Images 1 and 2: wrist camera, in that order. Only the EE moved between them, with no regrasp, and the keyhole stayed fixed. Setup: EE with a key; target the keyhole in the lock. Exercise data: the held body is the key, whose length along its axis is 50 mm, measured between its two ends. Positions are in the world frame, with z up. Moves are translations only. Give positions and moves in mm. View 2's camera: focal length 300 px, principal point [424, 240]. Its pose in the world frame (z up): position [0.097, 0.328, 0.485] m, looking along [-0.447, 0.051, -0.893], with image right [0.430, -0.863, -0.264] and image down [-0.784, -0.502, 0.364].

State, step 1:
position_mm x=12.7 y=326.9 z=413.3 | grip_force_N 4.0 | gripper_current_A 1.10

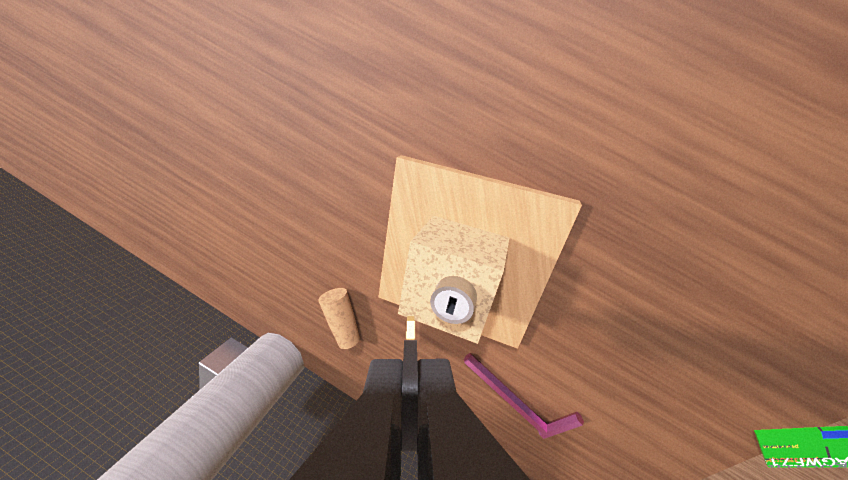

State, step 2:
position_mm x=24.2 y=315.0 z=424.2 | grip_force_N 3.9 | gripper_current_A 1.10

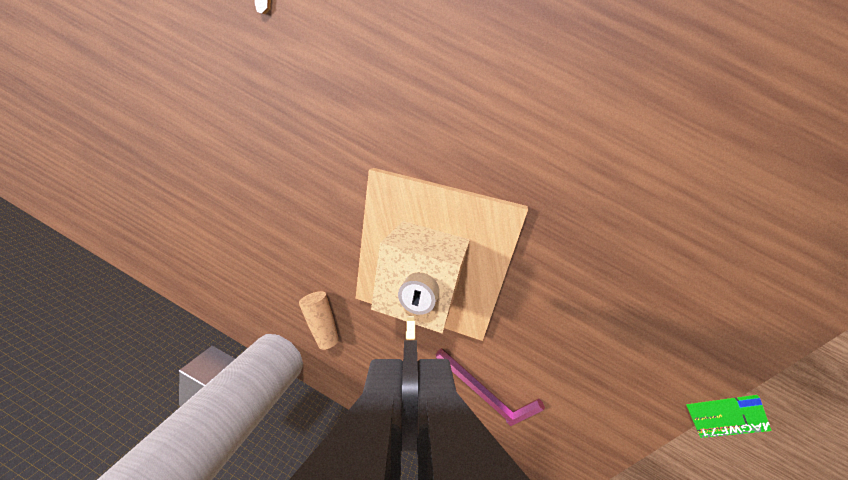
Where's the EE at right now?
x=24.2 y=315.0 z=424.2
